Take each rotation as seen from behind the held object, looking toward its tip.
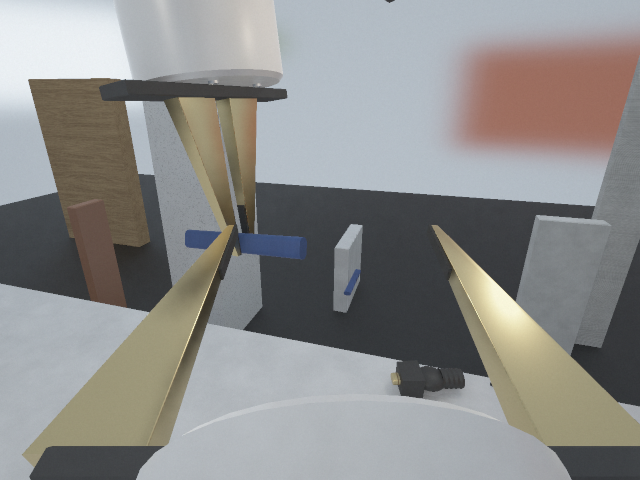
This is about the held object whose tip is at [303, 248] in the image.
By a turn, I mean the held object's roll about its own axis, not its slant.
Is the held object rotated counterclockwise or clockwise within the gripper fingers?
counterclockwise

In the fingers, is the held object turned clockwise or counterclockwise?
counterclockwise
